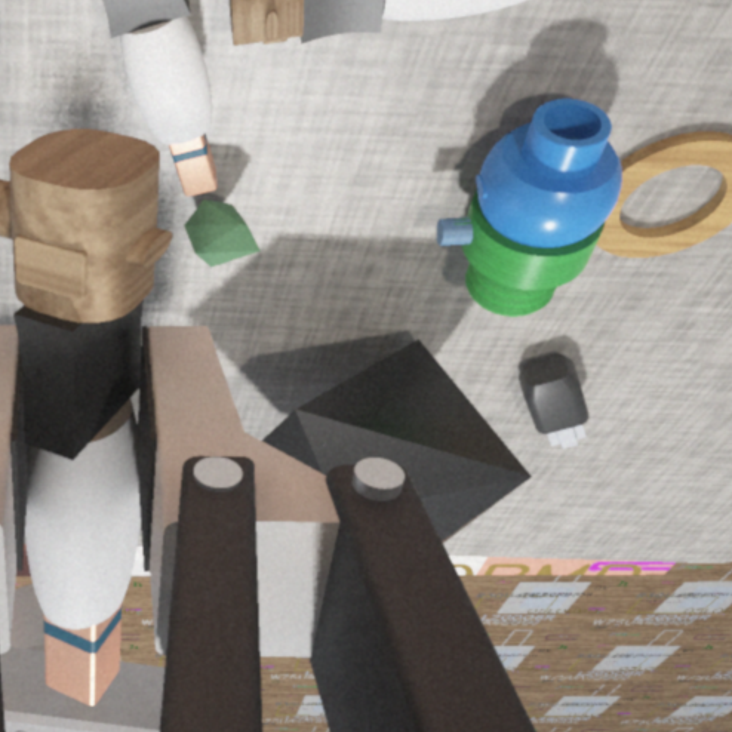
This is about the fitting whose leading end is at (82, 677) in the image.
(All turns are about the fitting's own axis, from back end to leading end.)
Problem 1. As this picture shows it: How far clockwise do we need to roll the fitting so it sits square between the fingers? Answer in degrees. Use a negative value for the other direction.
-29
